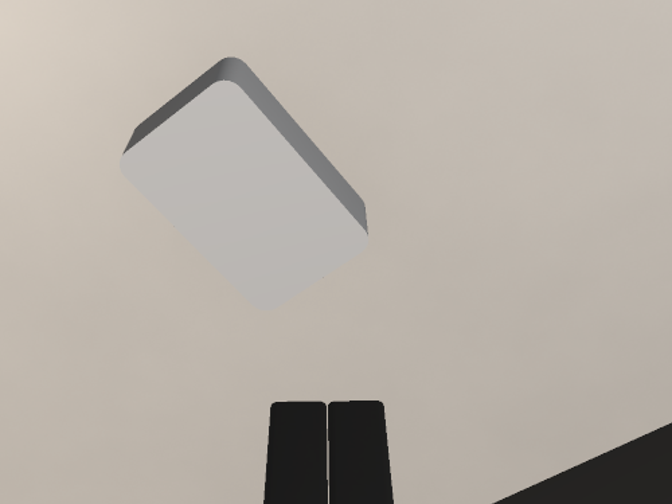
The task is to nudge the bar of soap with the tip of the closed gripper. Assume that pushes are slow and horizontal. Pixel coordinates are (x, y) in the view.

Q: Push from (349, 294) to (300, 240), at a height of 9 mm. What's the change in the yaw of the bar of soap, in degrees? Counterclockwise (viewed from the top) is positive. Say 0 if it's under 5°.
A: 0
